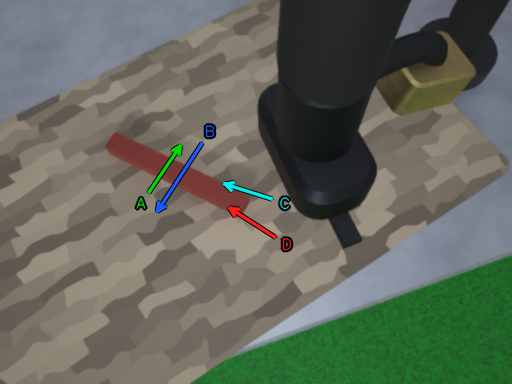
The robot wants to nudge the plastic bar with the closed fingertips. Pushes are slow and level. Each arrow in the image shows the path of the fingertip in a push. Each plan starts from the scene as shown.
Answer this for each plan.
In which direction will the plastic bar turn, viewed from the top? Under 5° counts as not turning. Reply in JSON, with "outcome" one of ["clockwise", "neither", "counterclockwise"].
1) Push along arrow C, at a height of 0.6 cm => {"outcome": "neither"}
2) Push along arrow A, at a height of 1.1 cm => {"outcome": "clockwise"}
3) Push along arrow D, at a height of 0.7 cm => {"outcome": "neither"}
